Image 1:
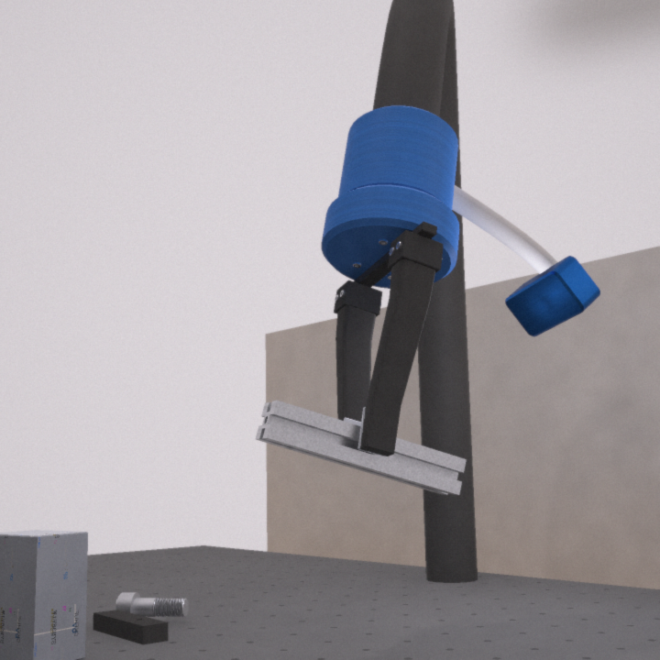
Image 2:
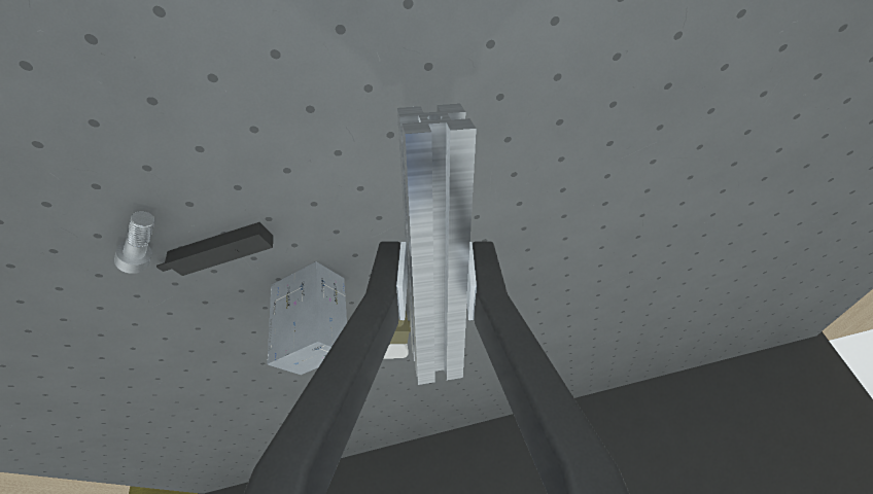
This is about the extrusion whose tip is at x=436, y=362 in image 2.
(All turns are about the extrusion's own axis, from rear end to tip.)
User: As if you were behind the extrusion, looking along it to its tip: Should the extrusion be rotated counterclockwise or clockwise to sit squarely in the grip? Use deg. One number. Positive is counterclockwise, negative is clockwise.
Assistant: -10
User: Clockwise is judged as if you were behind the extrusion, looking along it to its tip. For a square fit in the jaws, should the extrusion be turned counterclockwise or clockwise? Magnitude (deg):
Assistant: 10° clockwise
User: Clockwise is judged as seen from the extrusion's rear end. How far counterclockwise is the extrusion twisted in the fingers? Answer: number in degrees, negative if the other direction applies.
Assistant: 10
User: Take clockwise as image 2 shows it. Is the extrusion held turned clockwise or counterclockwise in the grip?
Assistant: Counterclockwise
